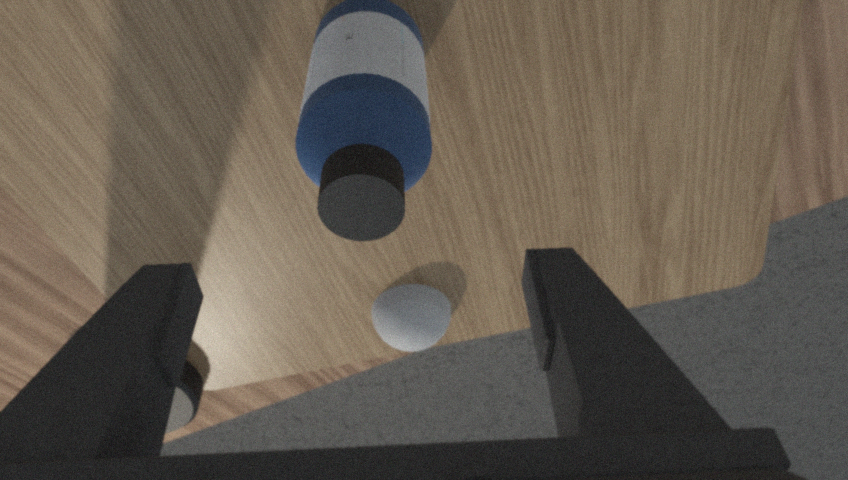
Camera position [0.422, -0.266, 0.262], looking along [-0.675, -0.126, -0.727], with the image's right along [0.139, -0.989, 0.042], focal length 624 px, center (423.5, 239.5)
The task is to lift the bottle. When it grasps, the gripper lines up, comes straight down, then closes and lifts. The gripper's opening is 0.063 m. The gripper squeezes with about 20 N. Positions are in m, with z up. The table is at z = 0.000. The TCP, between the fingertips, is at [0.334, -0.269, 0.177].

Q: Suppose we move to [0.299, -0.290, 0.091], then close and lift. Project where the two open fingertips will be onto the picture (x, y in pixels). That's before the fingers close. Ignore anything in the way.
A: [329, 166] and [516, 159]

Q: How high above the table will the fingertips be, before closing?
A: 0.091 m

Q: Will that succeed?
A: No.

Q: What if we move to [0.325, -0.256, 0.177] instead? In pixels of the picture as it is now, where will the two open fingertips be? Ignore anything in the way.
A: [133, 305] and [447, 292]
